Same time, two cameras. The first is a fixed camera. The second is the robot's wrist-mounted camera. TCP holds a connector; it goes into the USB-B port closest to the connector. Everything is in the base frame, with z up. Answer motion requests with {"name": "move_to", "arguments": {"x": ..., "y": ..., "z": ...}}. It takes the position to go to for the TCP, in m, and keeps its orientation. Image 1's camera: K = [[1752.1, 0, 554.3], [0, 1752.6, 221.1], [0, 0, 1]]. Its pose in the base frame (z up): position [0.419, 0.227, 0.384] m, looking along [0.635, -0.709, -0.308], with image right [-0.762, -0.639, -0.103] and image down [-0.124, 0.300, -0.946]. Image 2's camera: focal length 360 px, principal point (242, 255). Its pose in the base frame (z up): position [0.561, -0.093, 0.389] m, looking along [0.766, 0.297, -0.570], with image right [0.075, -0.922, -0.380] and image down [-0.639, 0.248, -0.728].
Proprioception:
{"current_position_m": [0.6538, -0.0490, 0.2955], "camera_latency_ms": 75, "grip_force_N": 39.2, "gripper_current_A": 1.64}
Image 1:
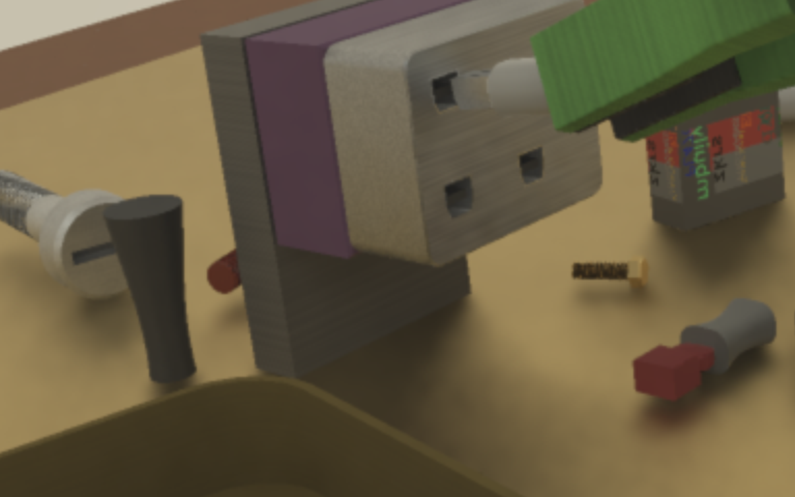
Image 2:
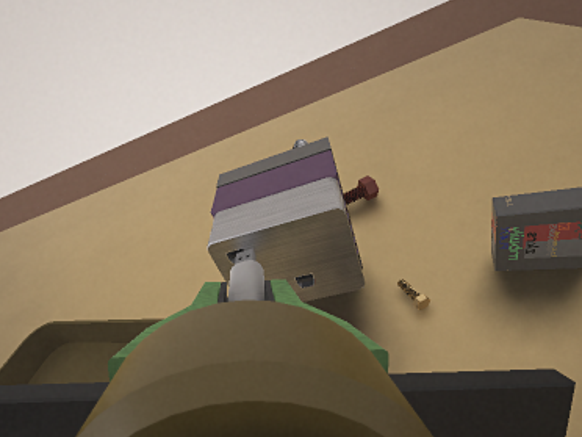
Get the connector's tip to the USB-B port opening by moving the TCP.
{"name": "move_to", "arguments": {"x": 0.6547, "y": -0.0443, "z": 0.2964}}
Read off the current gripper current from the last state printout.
1.64 A
